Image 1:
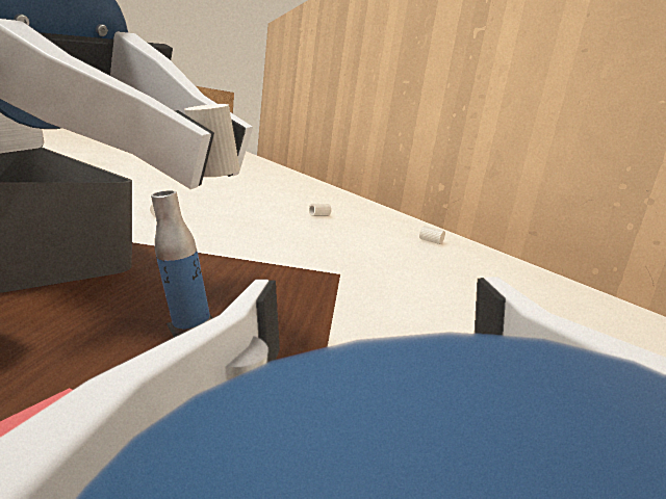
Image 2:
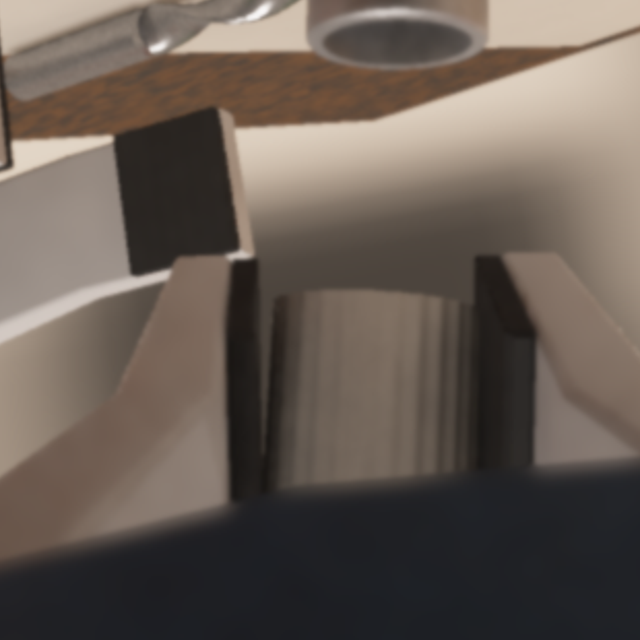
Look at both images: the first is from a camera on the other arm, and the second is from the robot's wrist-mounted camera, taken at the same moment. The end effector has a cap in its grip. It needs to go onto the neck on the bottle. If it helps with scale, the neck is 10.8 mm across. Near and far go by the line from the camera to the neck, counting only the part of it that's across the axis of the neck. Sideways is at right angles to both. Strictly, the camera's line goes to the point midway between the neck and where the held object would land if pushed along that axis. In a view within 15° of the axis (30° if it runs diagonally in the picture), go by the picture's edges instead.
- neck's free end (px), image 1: [163, 193]
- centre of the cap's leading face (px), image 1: [219, 171]
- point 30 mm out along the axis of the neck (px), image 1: [148, 122]
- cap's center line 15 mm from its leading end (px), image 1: [211, 133]
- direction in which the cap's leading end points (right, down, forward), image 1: [0.07, 0.90, 0.43]
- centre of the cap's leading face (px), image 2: [376, 307]
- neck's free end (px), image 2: [397, 43]
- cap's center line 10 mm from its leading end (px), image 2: [370, 437]
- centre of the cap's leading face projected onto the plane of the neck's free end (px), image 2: [377, 170]
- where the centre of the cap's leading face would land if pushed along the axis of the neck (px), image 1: [223, 198]
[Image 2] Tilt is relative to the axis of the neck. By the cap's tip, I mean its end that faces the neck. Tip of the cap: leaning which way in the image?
Right
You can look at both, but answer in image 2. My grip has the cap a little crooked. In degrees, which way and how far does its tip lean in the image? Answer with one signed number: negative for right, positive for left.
-2°
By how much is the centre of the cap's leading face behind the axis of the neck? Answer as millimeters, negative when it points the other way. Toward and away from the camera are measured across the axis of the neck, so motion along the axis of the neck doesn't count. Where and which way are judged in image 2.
33
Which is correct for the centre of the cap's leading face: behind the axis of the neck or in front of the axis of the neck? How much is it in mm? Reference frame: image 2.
33 mm behind
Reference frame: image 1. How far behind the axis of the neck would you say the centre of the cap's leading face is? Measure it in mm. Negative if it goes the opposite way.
-23
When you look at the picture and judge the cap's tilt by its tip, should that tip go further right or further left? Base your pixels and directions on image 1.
The tip should go further left.
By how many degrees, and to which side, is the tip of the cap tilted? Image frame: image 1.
2° to the right
